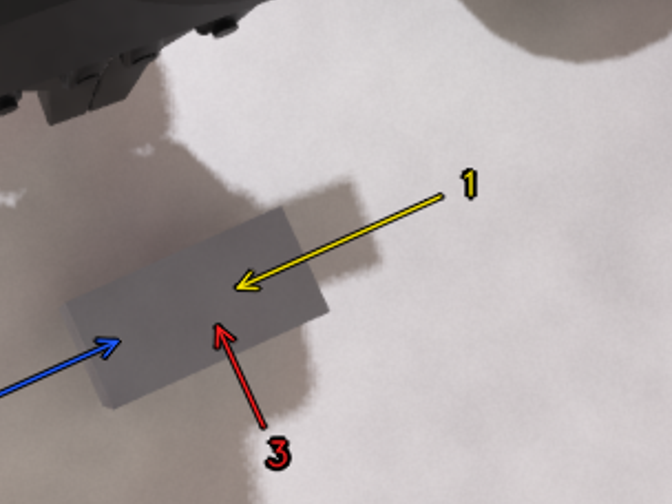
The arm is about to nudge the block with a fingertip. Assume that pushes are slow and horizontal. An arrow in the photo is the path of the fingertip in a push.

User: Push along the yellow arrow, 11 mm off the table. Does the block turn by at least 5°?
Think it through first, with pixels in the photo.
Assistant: The push goes from [440, 196] to [238, 287].
In the photo, it goes mostly left.
The center of mass is at [187, 310].
The push's line passes through the center of mass.
Pushing left, through the center of mass, slides it with almost no turn.
Answer: No.
